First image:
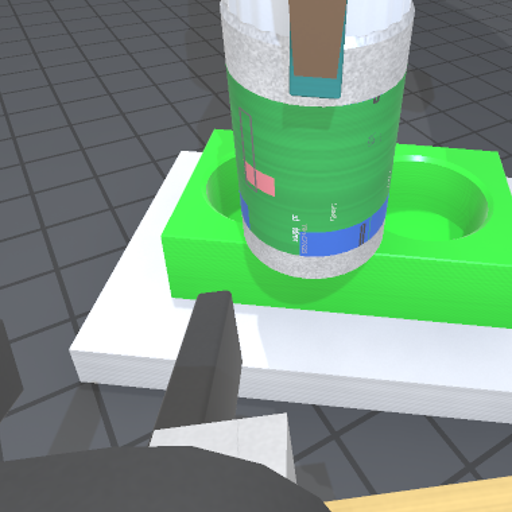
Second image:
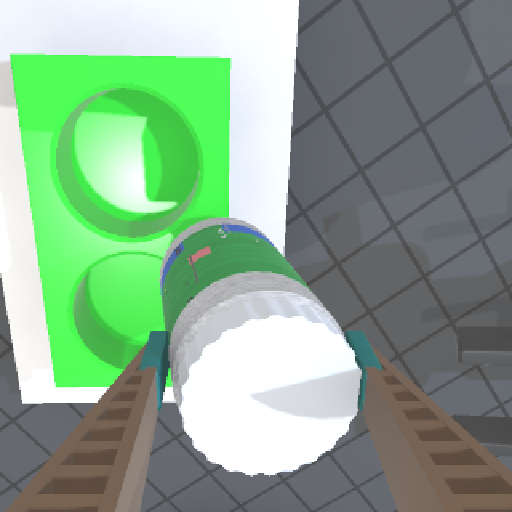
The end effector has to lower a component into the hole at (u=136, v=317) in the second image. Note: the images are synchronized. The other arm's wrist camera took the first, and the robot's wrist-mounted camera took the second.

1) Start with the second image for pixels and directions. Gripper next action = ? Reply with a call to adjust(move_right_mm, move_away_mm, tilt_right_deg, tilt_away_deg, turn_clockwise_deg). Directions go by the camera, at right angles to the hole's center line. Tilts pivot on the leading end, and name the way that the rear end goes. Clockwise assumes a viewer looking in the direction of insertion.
adjust(-34.5, 26.4, -6, 1, 0)
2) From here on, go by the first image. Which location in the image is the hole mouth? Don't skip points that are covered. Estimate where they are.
(272, 181)
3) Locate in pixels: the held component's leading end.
(313, 227)
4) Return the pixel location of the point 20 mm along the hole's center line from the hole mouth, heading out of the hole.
(272, 142)
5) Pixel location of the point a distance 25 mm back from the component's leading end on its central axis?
(314, 176)
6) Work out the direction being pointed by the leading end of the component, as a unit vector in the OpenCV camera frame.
[-0.03, 0.74, 0.67]
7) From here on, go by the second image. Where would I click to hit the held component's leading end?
(220, 277)
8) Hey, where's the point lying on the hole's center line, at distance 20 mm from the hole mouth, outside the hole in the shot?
(131, 335)
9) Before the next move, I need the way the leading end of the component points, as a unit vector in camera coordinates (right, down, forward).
[-0.15, -0.43, 0.89]
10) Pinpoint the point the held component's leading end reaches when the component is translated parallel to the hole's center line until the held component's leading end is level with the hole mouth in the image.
(219, 271)
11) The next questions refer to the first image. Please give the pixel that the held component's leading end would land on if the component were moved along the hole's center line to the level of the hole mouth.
(313, 242)
